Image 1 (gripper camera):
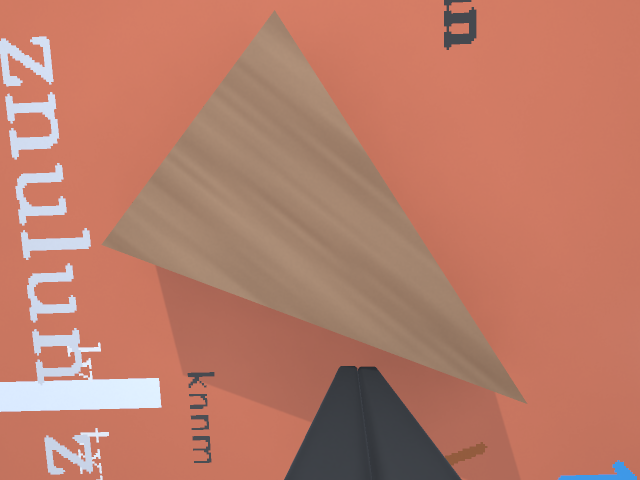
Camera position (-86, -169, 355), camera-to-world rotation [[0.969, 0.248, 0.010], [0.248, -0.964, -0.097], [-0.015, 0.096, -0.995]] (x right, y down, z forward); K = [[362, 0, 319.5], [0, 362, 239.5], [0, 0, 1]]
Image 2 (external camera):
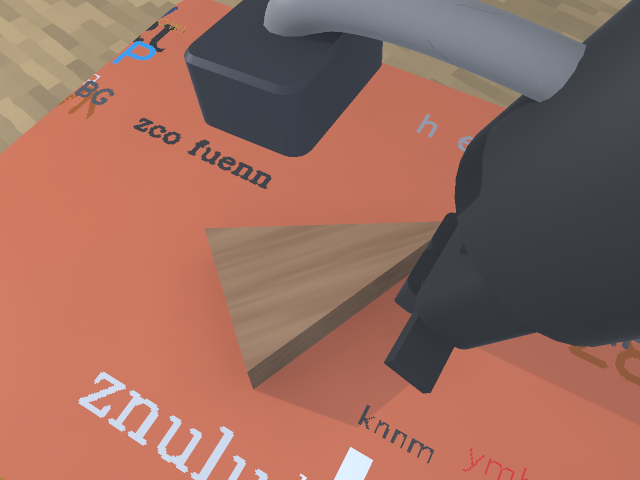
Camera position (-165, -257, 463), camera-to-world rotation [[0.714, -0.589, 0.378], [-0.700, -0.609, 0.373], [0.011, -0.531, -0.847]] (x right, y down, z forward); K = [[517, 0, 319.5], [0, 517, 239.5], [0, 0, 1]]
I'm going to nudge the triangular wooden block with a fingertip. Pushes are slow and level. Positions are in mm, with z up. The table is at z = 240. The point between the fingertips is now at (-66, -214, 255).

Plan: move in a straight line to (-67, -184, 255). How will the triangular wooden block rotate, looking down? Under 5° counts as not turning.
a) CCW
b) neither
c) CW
a

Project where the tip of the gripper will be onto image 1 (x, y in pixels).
(382, 273)

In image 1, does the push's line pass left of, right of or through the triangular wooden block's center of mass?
Right of it
